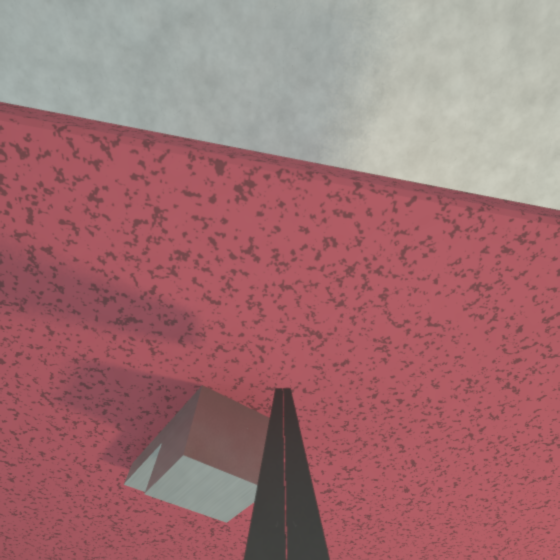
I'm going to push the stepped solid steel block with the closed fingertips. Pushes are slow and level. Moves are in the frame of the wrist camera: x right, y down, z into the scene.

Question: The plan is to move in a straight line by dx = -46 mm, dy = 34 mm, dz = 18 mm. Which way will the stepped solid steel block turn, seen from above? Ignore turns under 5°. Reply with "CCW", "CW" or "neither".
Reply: CCW

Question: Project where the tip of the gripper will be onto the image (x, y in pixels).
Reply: (178, 461)

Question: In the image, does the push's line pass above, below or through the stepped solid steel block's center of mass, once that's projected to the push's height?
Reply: Above it

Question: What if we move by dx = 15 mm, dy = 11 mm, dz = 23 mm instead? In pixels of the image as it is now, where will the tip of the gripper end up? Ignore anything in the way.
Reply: (316, 405)
